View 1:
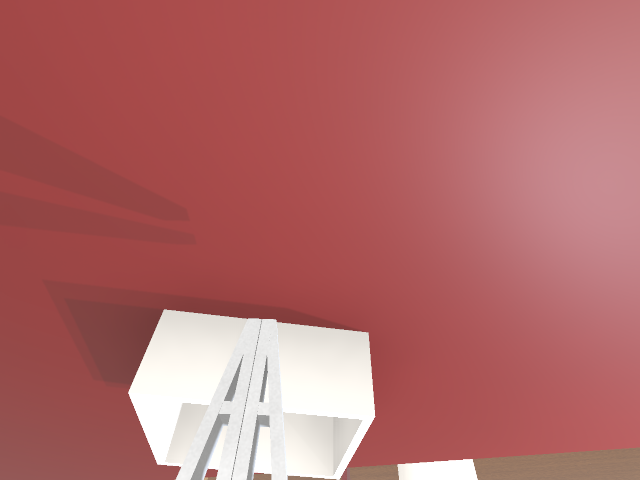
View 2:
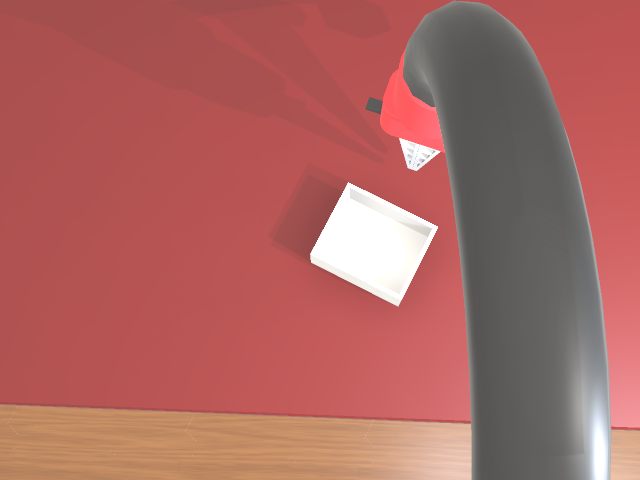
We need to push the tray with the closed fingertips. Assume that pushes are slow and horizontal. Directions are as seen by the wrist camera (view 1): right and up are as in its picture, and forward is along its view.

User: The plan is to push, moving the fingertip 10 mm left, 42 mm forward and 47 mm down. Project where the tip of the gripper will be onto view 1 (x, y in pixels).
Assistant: (254, 410)

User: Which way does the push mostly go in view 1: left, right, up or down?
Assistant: down

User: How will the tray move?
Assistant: It slides along with almost no turn.

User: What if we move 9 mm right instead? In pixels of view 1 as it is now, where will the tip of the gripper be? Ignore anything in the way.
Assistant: (291, 323)

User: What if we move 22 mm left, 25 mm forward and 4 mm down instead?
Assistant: (216, 320)
